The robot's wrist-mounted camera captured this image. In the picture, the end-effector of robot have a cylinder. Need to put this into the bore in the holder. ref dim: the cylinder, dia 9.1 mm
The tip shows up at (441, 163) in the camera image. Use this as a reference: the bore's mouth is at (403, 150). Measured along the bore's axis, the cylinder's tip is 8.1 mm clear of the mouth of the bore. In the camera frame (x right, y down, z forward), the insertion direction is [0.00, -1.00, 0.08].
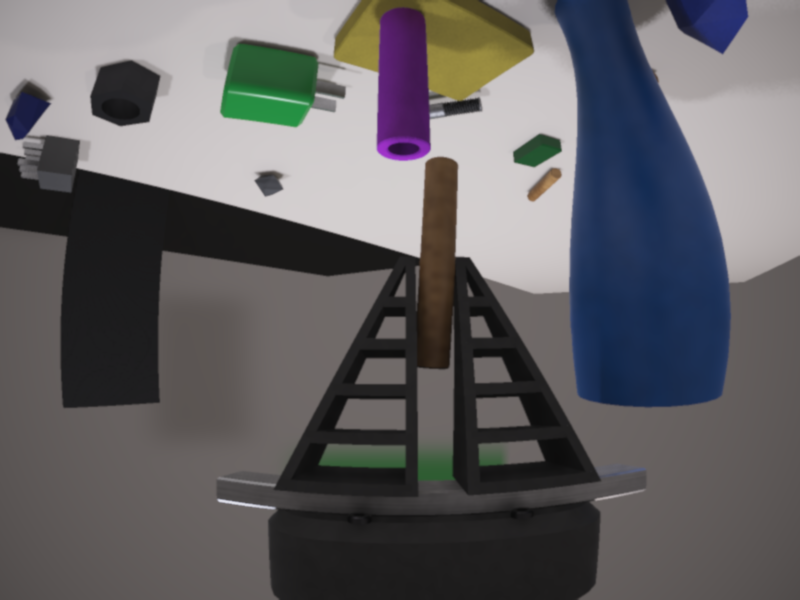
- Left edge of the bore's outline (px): (387, 150)
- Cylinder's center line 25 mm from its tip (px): (438, 251)
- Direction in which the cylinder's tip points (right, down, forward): [0.07, -0.99, 0.10]
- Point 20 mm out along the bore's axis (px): (403, 213)
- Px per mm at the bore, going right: 3.4
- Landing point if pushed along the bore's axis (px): (440, 137)
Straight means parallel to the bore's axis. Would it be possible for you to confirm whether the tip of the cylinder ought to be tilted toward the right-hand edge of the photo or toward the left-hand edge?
It ought to be tilted toward the left-hand edge.
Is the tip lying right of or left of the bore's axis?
Right
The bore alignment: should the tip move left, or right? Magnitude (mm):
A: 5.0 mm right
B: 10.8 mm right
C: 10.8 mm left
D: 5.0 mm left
C
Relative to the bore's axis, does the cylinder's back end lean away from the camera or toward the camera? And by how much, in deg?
1 degree toward
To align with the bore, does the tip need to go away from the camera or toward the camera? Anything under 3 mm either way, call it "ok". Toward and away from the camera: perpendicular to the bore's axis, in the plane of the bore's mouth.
Away
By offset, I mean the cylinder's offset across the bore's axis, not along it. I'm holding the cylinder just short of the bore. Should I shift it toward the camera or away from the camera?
I should shift it away from the camera.
